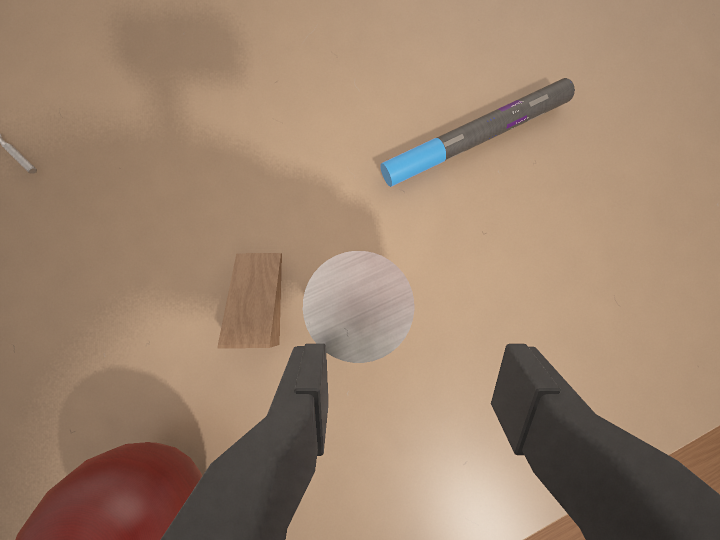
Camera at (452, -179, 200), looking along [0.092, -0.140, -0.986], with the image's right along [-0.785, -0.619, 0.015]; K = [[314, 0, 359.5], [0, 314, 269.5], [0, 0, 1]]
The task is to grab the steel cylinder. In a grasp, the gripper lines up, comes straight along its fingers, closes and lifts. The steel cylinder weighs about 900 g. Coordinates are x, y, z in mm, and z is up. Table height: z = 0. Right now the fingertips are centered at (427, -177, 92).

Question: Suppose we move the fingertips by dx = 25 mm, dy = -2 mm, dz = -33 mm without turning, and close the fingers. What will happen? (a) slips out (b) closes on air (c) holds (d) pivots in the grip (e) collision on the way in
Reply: c

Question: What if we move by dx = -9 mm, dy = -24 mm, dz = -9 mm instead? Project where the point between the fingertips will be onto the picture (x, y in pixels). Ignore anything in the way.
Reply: (467, 333)

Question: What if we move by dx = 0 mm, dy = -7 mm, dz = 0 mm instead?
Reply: (424, 358)

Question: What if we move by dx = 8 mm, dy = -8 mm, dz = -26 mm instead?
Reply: (396, 337)

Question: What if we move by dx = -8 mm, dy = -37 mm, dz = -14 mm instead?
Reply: (478, 304)

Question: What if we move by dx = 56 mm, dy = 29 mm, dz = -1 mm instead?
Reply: (225, 337)
